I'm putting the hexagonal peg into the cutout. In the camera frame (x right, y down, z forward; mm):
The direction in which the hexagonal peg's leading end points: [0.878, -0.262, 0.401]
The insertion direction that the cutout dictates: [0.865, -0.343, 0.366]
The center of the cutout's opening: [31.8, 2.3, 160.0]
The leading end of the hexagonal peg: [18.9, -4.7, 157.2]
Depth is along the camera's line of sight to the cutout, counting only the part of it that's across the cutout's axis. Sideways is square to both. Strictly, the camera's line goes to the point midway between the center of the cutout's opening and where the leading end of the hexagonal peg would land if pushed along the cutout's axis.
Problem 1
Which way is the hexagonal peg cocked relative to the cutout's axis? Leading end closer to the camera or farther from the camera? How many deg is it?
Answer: Farther, 2.5 degrees
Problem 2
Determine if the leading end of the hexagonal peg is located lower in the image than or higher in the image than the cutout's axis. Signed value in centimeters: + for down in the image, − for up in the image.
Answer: -1.1
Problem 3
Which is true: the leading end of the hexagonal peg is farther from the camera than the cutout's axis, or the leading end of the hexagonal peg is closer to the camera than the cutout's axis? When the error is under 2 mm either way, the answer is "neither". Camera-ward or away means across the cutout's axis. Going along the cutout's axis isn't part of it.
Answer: neither
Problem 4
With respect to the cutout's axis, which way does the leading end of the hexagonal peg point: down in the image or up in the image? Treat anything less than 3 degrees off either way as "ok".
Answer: Down
